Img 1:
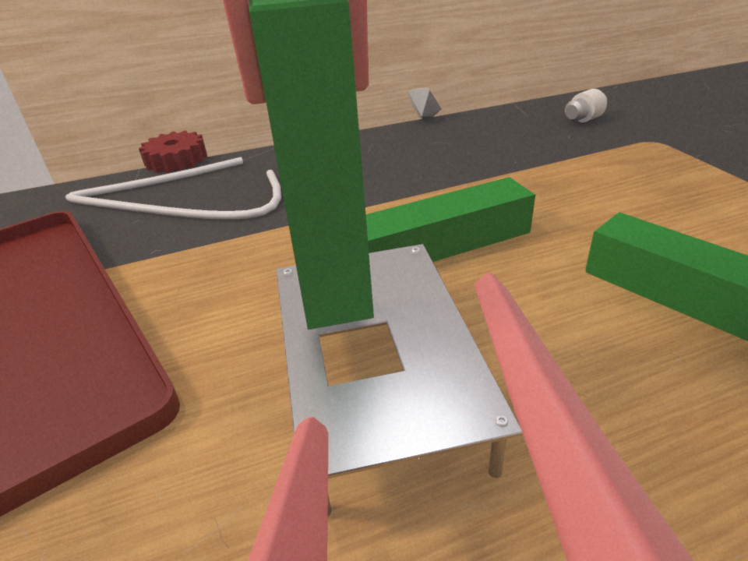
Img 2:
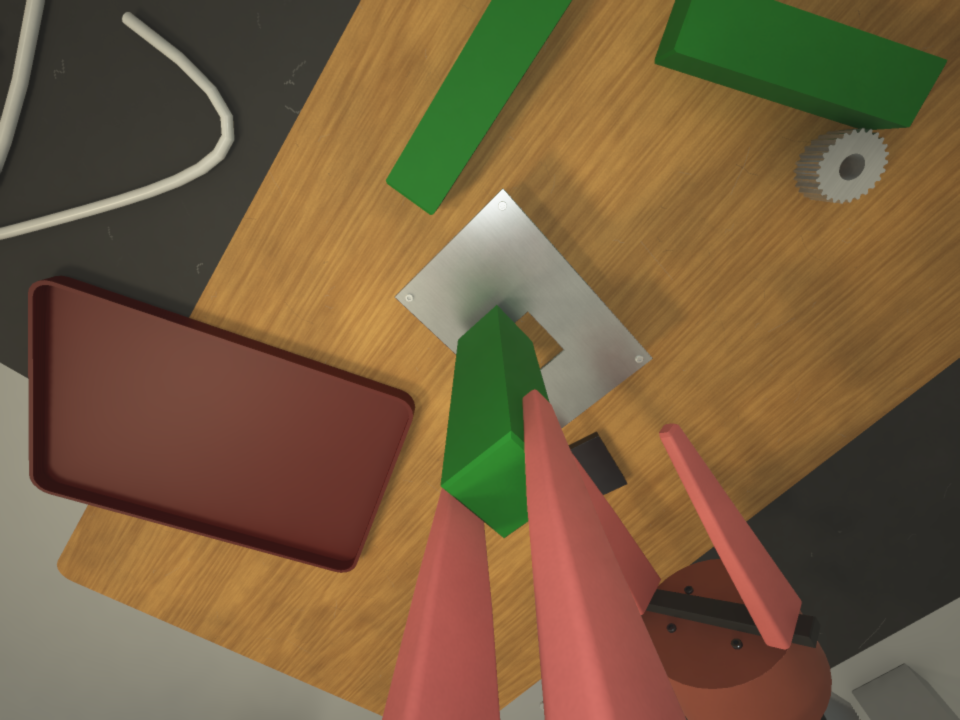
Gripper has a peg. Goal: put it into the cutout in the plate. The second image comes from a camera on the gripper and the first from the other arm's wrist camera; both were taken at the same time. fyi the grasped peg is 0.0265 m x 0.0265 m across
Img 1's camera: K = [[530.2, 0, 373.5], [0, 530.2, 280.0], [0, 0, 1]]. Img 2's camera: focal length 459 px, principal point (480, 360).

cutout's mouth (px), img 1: (359, 351)
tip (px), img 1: (336, 305)
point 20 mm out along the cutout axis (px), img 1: (355, 313)
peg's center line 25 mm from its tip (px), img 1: (329, 255)
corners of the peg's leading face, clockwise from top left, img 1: (304, 292), (360, 283), (370, 318), (310, 329)
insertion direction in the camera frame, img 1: [0.06, 0.80, 0.60]
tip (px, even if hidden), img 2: (495, 339)
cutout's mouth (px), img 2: (525, 349)
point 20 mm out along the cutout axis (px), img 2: (529, 364)
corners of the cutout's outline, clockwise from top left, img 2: (486, 348), (527, 312), (564, 349), (523, 383)
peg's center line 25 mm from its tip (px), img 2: (496, 359)
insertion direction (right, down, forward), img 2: [0.00, -0.40, 0.91]
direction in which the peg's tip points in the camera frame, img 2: [0.00, -0.40, 0.91]
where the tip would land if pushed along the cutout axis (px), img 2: (494, 332)
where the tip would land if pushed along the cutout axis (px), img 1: (339, 324)

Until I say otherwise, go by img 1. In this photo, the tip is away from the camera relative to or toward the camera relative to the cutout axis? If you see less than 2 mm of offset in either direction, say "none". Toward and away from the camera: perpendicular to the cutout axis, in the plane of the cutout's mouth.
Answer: away

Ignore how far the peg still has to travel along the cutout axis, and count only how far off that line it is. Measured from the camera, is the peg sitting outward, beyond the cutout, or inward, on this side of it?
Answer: Outward

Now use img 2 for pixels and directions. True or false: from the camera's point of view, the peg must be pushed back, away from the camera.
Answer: True

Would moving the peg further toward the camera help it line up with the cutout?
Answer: No
